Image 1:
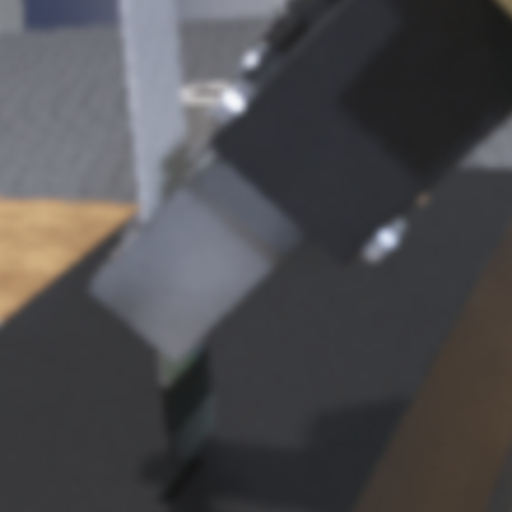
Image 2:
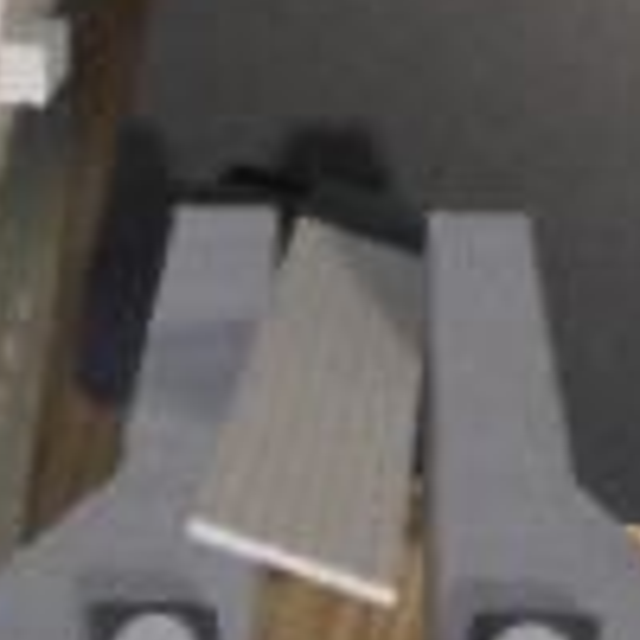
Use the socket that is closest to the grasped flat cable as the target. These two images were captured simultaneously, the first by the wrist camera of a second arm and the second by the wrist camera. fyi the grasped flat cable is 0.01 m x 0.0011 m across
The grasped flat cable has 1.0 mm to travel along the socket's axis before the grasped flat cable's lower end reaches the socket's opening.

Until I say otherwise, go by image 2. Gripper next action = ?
Swing the grasped flat cable's tail end 4° right, pivoting on its leading end. Roll it 5° counterclockwise, as seen from its tail end. Shift the grasped flat cable 6.5 mm left. Then slide it straight in.
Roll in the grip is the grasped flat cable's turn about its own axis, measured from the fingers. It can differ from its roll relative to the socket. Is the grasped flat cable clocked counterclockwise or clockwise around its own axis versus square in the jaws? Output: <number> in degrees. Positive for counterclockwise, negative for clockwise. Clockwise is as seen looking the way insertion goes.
-16
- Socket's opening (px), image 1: (180, 479)
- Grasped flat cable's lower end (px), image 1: (193, 444)
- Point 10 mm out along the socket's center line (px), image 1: (173, 394)
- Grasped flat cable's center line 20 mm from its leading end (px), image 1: (175, 280)
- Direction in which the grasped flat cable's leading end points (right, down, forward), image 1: [0.01, 0.82, 0.57]
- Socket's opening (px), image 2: (291, 188)
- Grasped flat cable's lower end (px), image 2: (374, 201)
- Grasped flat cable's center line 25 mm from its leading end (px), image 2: (347, 322)
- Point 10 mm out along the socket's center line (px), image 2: (285, 231)
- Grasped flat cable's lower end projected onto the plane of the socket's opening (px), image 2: (374, 197)
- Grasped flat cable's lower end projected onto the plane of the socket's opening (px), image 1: (194, 452)
